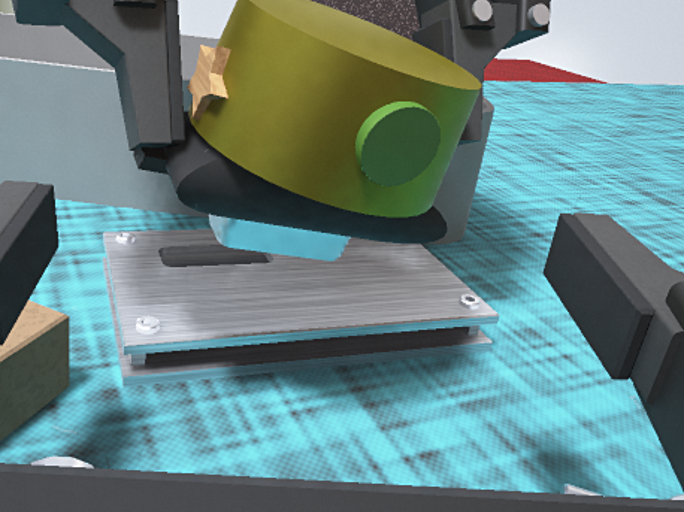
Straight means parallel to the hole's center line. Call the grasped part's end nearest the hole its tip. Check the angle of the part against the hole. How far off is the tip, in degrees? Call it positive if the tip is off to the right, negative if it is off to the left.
-14°
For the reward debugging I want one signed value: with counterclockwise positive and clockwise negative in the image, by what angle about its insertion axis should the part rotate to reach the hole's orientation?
-3°
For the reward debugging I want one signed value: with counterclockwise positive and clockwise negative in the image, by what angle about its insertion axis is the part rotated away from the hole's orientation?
3°
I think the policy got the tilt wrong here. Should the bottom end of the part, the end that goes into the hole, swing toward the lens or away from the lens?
toward
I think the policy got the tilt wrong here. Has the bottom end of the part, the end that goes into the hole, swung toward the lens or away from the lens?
away
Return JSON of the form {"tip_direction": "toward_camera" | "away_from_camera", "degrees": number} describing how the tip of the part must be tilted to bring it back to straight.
{"tip_direction": "toward_camera", "degrees": 3}
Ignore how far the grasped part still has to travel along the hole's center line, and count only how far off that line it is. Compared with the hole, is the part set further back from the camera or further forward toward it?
Further forward
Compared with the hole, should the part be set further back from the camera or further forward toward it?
Further back
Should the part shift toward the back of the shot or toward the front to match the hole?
Toward the back
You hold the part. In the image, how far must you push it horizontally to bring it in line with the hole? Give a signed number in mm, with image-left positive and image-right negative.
+13.1 mm
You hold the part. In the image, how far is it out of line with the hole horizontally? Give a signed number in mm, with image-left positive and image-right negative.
-13.1 mm
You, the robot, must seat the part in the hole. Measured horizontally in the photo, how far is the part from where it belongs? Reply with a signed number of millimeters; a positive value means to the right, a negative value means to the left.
+13.1 mm
